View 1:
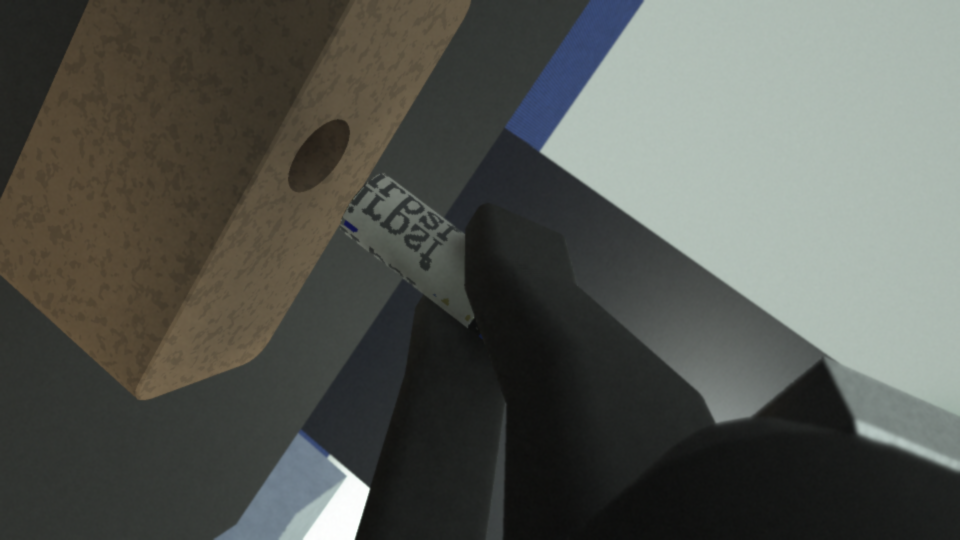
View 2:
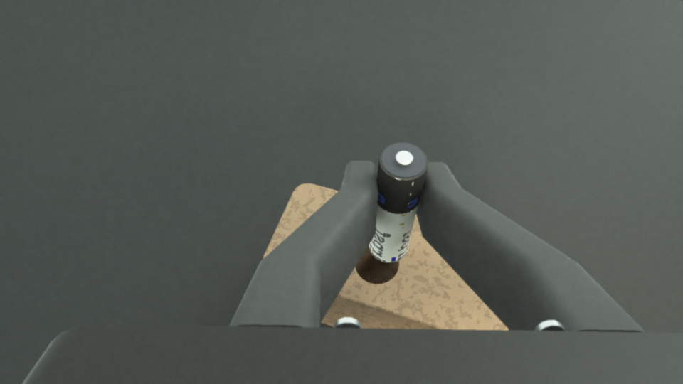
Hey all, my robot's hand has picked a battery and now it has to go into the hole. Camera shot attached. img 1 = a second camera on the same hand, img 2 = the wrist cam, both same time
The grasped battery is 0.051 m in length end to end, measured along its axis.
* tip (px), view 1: (362, 201)
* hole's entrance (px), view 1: (319, 156)
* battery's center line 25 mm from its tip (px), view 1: (461, 277)
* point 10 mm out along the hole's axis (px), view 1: (358, 185)
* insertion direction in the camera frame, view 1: [-0.78, -0.59, 0.19]
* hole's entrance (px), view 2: (376, 262)
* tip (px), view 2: (387, 245)
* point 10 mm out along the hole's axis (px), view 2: (377, 252)
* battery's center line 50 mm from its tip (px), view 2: (403, 159)
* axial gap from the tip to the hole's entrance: 1.10 cm
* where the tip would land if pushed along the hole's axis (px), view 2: (386, 257)
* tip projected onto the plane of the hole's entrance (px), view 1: (321, 170)
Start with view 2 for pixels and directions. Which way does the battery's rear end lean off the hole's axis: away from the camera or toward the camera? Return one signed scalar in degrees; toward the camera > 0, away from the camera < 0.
-5
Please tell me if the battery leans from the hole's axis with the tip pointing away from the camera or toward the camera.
toward
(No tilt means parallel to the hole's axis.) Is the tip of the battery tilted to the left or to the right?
The tip is tilted to the left.
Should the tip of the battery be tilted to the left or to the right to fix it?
The tip should be tilted to the right.
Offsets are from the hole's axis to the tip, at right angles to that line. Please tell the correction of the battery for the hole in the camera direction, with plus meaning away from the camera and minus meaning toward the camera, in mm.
-2.5 mm
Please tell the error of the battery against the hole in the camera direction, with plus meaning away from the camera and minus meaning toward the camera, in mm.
+2.5 mm
